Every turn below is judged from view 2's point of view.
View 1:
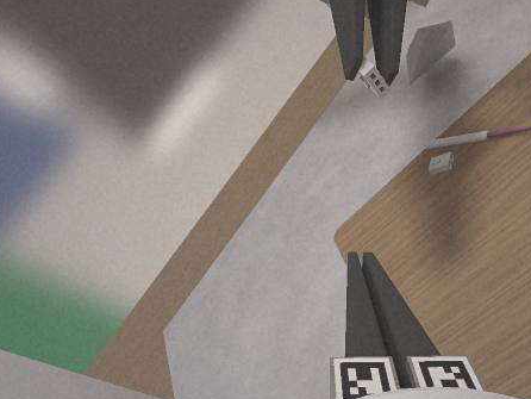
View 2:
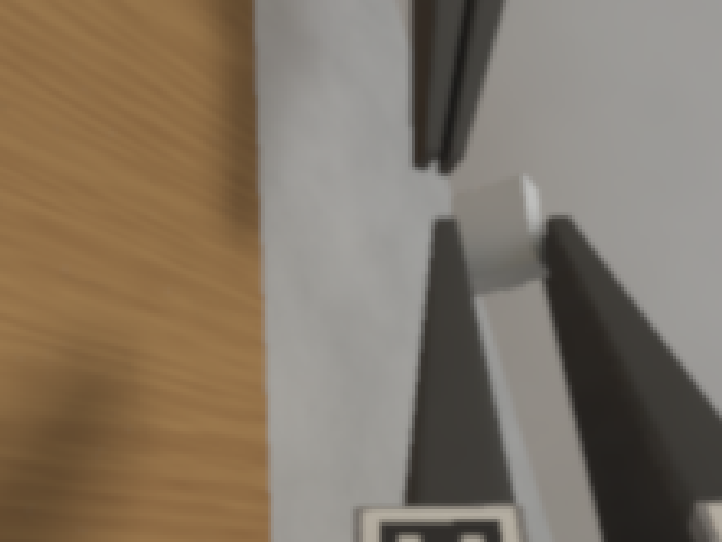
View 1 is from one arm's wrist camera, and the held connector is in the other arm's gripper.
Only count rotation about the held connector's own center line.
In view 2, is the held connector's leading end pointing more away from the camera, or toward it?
away
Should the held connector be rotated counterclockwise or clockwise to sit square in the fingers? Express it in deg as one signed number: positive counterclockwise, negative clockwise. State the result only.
-31.2
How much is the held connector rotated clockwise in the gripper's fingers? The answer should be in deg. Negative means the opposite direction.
-31.2
